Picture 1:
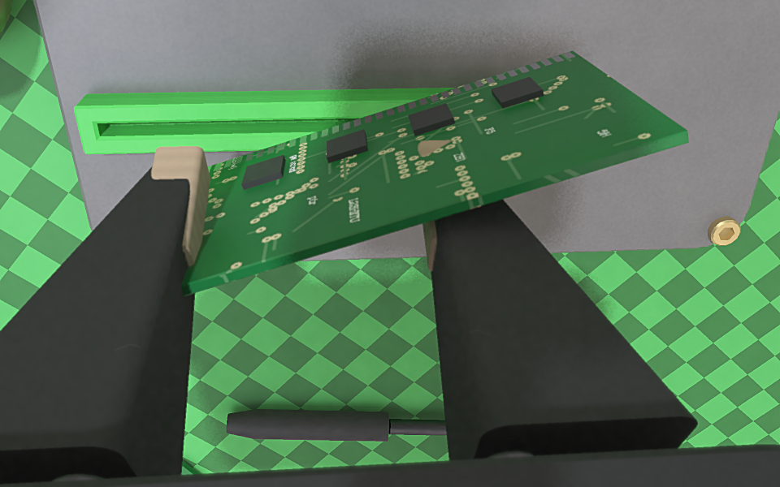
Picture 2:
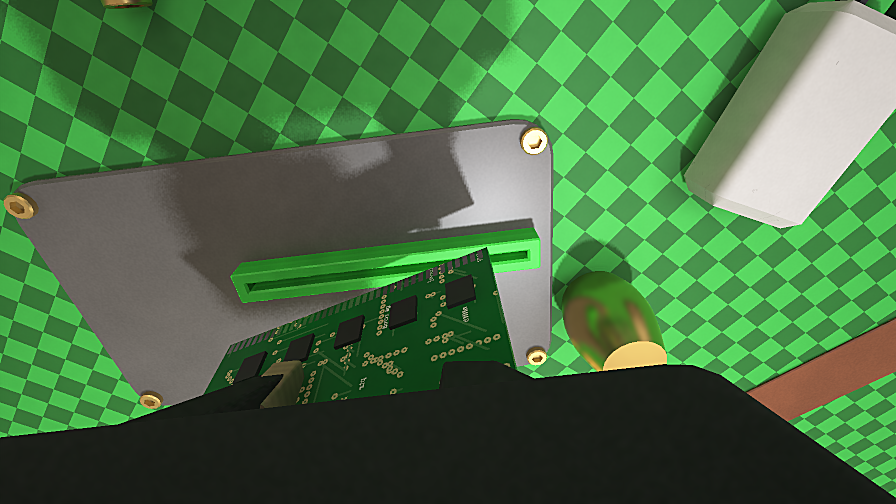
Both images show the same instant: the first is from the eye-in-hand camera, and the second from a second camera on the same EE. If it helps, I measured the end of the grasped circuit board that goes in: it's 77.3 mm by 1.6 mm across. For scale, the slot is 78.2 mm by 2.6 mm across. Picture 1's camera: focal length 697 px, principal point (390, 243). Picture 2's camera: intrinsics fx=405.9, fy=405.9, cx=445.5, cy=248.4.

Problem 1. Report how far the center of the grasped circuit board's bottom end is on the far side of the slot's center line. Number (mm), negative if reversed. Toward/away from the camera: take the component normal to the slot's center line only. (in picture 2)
6.8

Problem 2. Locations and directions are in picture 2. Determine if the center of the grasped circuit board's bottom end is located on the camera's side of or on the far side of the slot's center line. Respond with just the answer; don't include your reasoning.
far side

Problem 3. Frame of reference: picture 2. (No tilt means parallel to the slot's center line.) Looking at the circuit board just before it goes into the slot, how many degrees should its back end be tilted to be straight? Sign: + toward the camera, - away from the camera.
+4°

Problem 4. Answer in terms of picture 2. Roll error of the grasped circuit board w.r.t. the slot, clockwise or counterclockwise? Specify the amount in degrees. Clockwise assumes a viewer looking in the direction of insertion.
17° counterclockwise

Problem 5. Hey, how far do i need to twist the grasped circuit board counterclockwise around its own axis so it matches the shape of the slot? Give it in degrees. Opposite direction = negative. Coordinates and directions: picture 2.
-17

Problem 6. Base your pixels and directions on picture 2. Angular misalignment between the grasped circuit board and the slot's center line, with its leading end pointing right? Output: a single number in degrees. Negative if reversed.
-1

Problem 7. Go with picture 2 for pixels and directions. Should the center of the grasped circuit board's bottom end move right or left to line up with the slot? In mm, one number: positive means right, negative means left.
7.4

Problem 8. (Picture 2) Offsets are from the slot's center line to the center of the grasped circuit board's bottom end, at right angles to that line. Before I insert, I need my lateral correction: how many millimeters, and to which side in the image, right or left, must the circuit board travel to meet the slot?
7.4 mm, right

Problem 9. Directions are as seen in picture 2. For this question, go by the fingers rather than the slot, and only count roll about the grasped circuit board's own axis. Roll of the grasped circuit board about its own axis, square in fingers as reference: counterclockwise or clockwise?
counterclockwise

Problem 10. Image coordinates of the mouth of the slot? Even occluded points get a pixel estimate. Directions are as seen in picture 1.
(310, 126)

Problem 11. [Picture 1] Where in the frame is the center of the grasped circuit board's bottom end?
(361, 121)

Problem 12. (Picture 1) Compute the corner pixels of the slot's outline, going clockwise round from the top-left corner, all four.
(100, 124), (512, 116), (511, 129), (103, 137)

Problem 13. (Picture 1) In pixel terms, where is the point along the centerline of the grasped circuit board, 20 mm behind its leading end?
(366, 161)

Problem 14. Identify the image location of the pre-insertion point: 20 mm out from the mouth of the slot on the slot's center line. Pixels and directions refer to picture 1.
(307, 172)

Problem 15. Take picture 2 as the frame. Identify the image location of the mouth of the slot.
(386, 272)

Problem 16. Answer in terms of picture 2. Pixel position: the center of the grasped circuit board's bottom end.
(351, 300)

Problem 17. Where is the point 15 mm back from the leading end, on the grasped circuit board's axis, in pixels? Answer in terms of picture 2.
(342, 342)

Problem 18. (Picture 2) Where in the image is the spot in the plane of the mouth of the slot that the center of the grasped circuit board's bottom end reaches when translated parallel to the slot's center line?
(355, 286)

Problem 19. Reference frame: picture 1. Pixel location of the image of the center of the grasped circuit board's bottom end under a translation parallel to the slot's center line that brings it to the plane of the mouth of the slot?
(360, 108)

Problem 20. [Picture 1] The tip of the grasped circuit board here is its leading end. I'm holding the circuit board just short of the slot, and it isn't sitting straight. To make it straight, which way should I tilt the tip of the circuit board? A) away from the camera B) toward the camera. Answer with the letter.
B

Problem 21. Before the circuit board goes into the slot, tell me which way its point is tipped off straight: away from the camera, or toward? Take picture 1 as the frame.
Away
